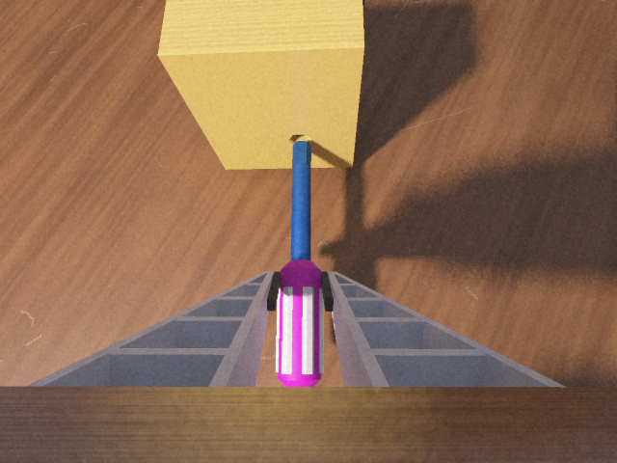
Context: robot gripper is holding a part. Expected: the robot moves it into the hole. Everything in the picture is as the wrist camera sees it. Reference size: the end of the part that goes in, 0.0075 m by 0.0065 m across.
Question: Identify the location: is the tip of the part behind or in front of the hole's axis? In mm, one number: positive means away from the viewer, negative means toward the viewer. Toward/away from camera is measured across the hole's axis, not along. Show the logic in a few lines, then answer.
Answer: Leading end at [301, 144], hole at [299, 140]
Gap along the axis ≈ 1.7 mm
Pushed straight in, it lands at [301, 140]
Its miss has a component of 0.4 px away from the viewer
Scale that way ≈ 1.3 px/mm
Offset = 0.4 / 1.3 = 0.3 mm
Answer: 0.3
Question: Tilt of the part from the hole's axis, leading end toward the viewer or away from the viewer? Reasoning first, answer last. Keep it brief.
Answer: If it were straight, the part would be seen about 60° from end-on
It's seen about 62° from end-on
Its back end leans 62 - 60 = 2° away from the viewer, so its leading end points toward the viewer
Answer: toward
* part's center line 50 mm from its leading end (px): [300, 267]
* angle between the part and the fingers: 65°
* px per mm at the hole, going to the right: 2.5
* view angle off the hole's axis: 59°
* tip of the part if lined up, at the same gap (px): [299, 143]
